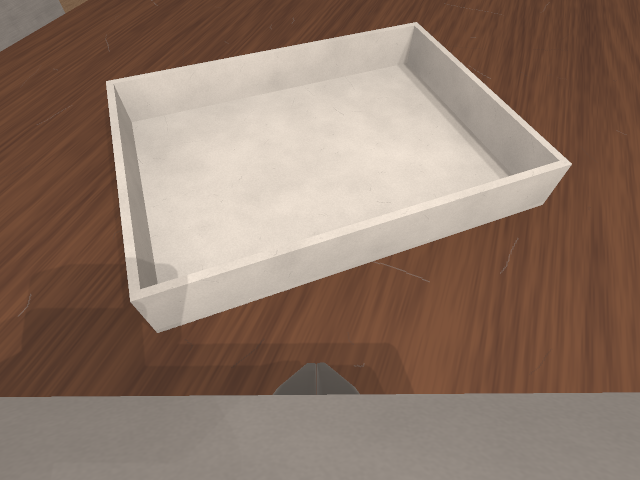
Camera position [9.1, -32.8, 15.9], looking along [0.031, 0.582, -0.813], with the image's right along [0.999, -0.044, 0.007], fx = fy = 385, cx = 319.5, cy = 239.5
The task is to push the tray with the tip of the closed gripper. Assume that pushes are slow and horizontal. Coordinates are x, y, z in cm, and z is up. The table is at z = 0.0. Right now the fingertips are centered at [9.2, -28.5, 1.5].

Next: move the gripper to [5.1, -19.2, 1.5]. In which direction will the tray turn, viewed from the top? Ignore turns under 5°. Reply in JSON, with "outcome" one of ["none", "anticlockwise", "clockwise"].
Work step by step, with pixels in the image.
The push goes from [316, 373] to [227, 189].
In the image, it goes mostly up.
The center of mass is at [317, 150]. Projected to the push's height, it's at [317, 140].
The push's line passes left of the center of mass.
Pushing up, left of the center of mass, turns it clockwise.
Answer: {"outcome": "clockwise"}
